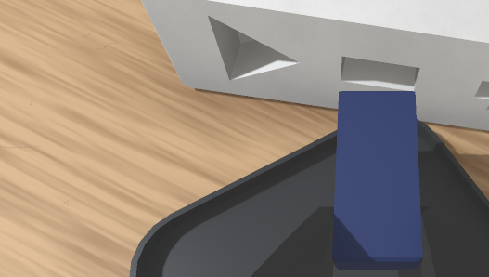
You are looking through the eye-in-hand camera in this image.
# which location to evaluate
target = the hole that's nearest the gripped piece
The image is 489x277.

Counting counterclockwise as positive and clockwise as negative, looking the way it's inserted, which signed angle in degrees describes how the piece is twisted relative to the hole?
5°

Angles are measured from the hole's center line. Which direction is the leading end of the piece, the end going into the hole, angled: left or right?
left

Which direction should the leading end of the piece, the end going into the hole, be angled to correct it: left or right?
right

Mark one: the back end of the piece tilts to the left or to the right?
right

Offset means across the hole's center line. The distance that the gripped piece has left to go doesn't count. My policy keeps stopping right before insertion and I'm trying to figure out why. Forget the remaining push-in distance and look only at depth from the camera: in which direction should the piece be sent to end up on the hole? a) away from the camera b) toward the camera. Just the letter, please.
a

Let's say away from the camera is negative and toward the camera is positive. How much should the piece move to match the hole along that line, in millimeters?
-11 mm
